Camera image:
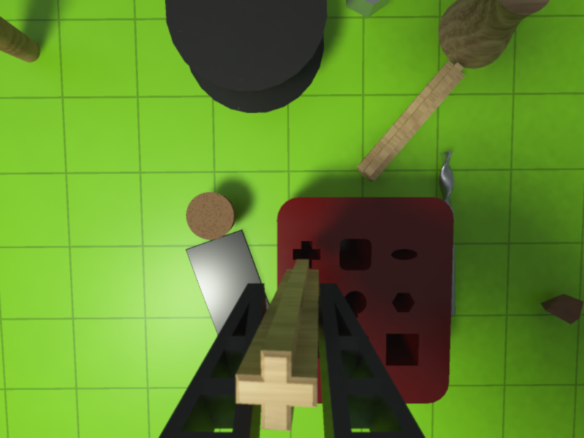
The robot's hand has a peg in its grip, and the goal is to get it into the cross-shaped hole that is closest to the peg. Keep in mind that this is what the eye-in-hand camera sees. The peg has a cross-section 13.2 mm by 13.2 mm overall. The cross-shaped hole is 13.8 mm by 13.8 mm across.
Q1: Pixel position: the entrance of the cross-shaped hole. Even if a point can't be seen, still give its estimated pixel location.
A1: (306, 254)
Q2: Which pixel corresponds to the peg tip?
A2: (302, 274)
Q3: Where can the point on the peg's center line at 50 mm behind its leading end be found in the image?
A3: (292, 318)
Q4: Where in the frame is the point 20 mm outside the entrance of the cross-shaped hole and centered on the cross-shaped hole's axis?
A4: (308, 262)
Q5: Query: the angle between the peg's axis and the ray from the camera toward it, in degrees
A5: 13 deg
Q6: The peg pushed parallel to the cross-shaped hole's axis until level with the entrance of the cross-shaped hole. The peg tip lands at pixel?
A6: (301, 262)
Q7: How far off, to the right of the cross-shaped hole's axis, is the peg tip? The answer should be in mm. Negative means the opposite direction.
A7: -2.8
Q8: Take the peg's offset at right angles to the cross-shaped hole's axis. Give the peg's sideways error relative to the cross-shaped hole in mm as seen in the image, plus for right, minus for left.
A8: -2.8 mm
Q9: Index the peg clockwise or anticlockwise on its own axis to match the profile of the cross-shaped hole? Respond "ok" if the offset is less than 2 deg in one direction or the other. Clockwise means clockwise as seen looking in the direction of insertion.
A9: ok
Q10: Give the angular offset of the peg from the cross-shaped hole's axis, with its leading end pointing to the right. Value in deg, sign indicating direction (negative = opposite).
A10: 5
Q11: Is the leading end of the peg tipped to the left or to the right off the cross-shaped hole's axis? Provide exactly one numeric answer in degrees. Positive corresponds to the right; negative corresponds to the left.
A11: 5
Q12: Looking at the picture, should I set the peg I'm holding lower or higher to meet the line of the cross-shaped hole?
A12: higher
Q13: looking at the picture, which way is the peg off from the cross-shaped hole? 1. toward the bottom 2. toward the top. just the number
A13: 1
